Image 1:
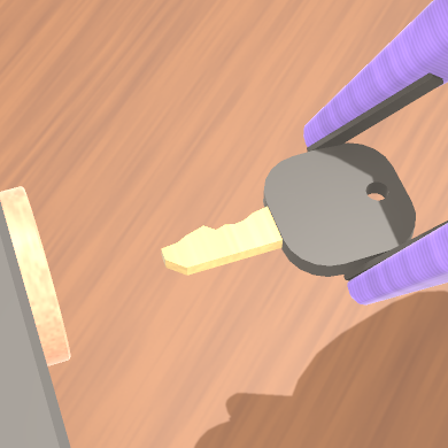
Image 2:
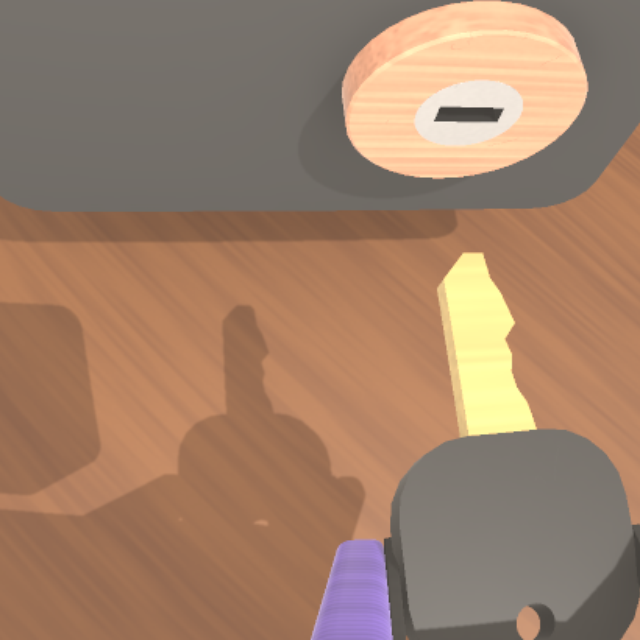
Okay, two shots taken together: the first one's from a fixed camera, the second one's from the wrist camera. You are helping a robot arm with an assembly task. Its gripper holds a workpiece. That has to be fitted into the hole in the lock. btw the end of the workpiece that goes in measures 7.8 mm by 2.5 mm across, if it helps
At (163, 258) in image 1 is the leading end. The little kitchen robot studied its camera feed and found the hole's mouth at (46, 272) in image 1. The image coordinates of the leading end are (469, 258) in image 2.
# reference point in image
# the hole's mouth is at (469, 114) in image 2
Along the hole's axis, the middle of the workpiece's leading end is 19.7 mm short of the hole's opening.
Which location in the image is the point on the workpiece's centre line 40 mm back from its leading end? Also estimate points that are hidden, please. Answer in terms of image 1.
(377, 196)

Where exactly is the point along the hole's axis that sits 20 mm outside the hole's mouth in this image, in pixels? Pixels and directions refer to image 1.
(158, 240)

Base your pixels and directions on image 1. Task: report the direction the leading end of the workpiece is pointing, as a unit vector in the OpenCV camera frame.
[-0.95, 0.26, -0.19]

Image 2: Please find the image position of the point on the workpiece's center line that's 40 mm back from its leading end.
(529, 626)

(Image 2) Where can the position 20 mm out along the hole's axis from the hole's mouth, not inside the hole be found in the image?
(500, 259)

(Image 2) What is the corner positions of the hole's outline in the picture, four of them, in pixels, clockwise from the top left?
(440, 106), (504, 107), (496, 122), (433, 121)

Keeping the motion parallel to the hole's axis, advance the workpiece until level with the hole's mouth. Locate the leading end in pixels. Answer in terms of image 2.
(440, 114)

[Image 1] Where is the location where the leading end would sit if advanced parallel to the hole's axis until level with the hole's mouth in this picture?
(52, 290)

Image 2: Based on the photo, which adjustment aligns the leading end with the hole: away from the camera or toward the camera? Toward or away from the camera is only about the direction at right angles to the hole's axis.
Away

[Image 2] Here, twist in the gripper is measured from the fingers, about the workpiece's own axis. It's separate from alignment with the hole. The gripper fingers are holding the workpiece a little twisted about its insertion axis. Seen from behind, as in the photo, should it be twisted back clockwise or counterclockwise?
Counterclockwise

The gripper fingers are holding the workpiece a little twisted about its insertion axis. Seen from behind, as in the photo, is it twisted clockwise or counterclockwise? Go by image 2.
Clockwise

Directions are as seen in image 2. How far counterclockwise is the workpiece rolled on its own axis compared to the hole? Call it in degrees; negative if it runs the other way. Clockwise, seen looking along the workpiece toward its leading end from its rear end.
-1.5
